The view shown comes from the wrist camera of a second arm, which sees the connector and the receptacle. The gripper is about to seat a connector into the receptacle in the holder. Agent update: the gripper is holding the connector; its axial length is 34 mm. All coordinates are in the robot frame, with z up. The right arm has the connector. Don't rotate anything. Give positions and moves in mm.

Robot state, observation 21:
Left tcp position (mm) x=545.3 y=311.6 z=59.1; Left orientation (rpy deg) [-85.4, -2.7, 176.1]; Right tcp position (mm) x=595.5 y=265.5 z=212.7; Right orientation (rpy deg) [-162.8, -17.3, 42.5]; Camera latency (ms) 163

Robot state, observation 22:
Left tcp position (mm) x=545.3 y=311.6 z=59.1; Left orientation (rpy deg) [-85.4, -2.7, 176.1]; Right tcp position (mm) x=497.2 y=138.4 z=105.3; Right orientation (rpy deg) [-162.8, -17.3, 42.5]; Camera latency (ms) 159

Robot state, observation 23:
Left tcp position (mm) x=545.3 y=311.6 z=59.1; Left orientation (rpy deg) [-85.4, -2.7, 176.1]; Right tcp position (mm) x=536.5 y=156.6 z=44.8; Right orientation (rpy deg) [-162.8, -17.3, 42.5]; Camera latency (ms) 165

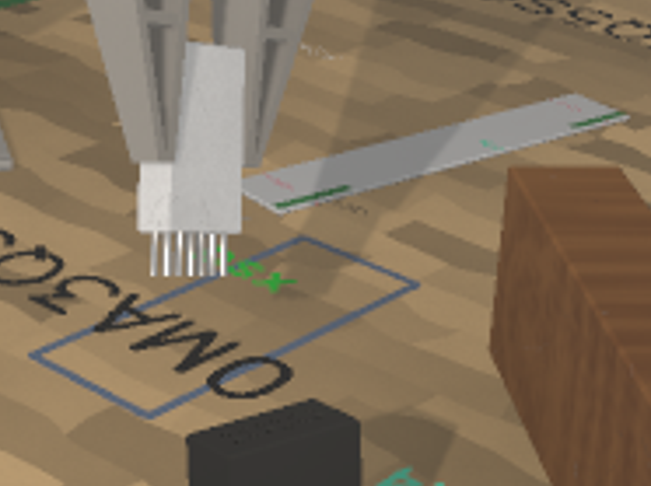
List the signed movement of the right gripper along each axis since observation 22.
x=39.3 y=18.2 z=-60.5
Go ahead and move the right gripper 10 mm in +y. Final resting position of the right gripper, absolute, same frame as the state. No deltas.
x=536.5 y=166.6 z=44.8
